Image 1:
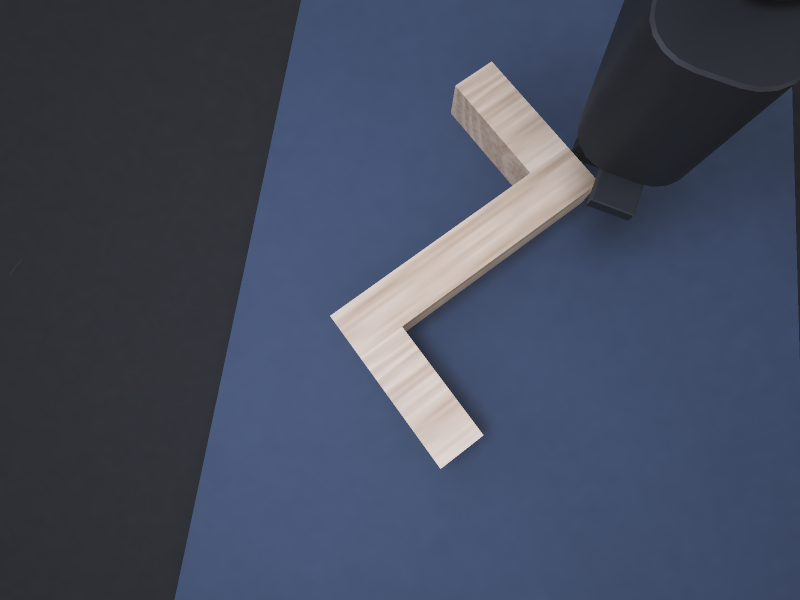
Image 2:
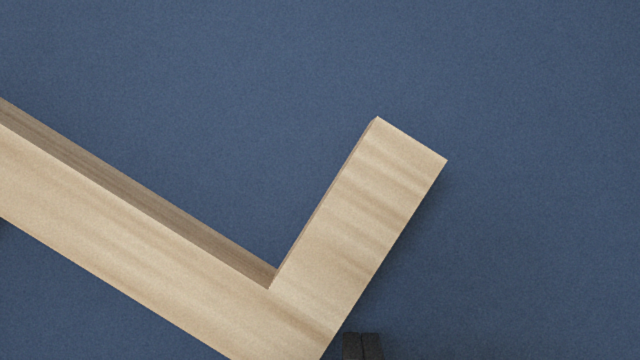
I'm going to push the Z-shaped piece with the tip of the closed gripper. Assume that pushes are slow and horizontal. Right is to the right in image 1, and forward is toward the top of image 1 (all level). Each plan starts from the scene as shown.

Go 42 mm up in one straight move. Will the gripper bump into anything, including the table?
No.

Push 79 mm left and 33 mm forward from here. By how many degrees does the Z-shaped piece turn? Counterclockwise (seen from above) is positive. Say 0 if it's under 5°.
21

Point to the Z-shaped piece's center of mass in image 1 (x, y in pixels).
(465, 254)

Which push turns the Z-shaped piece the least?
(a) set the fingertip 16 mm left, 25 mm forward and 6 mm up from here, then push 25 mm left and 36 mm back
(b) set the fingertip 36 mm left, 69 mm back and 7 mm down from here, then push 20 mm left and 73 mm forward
(a)

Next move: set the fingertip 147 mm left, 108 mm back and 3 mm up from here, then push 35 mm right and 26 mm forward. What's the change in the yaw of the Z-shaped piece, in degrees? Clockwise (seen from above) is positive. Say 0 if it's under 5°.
0

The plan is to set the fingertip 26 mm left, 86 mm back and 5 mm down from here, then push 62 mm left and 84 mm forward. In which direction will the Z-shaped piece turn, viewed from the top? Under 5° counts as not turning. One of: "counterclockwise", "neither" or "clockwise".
counterclockwise

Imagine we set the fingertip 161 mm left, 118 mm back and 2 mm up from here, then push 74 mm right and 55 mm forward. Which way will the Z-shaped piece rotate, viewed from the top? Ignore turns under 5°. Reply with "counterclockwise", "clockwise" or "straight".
straight

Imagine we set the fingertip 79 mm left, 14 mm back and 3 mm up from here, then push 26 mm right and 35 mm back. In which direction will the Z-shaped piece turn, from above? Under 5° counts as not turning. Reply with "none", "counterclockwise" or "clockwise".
clockwise

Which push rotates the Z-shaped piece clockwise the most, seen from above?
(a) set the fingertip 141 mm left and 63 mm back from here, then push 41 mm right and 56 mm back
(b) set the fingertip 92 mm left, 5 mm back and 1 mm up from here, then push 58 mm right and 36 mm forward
(b)

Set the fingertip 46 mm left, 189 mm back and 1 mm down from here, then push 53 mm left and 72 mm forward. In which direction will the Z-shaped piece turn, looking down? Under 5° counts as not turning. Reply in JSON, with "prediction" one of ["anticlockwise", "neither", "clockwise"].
{"prediction": "clockwise"}

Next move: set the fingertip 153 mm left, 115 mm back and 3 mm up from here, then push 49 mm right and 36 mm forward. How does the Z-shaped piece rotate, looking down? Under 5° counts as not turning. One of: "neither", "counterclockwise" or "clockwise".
neither
